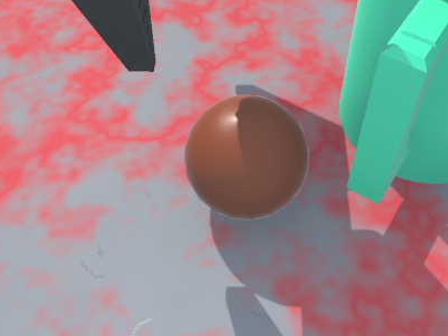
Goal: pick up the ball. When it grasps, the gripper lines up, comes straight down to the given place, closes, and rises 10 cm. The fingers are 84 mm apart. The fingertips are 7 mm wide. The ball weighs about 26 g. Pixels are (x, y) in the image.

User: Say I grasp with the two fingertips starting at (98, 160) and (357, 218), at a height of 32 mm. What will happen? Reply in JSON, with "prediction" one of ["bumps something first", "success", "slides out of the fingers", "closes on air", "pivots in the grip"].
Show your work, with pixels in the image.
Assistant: Way in: clear.
The fingers overlap it by 4 mm from their tips.
They meet a corner or a slope.
That's too steep for friction to hold.
Answer: {"prediction": "slides out of the fingers"}
